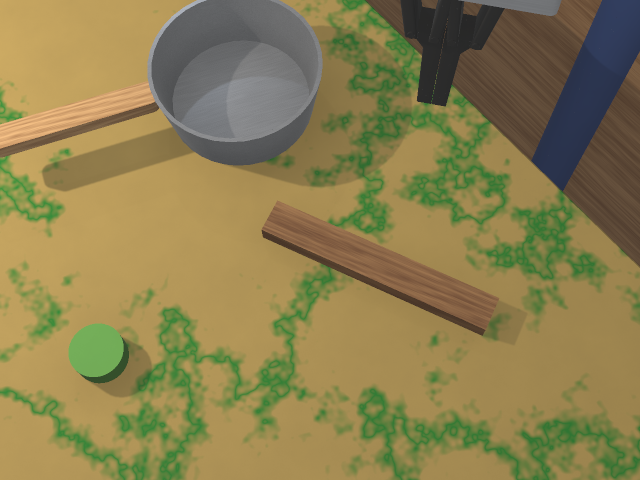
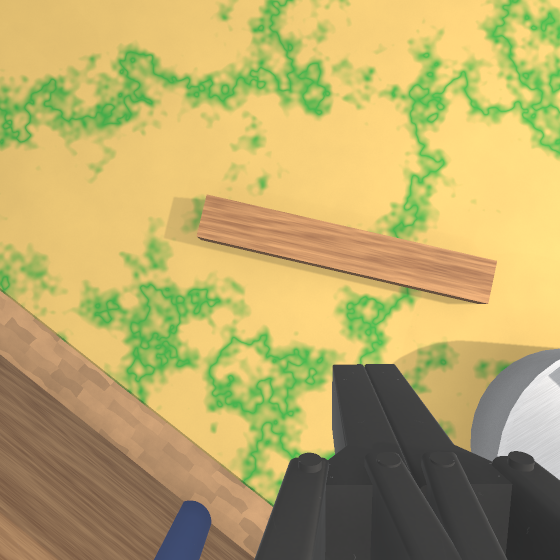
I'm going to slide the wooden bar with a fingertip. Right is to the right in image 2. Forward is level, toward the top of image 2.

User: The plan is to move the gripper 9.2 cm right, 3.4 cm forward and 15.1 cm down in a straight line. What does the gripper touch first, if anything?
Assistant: Nothing
